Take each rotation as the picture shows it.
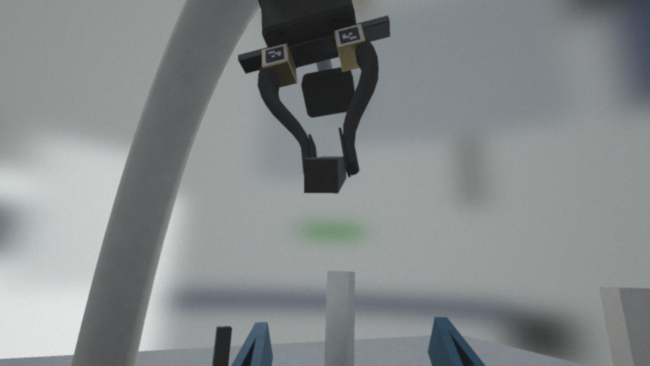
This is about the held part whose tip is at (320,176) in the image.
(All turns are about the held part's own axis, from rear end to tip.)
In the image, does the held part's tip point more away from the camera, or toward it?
toward

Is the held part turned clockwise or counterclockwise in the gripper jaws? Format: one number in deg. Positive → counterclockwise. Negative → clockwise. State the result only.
-12

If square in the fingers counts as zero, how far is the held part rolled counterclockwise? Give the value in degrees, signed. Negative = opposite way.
-12
